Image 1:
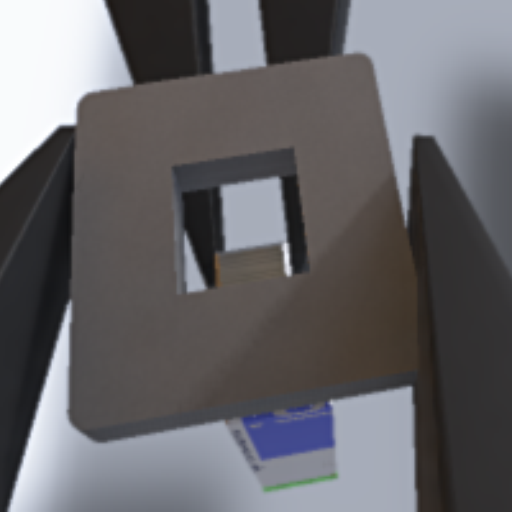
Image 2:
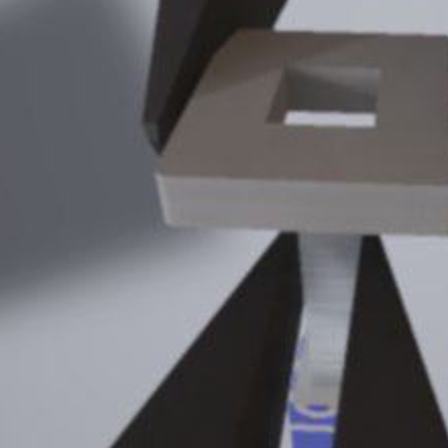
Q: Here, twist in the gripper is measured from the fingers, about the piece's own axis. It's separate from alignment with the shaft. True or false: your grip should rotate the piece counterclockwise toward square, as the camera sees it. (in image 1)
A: False
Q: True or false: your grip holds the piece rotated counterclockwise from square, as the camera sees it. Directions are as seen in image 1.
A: True
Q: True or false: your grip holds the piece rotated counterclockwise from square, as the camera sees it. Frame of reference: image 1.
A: True
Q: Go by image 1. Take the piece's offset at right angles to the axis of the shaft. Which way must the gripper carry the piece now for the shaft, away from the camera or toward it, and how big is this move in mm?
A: Toward the camera, 1.6 mm.
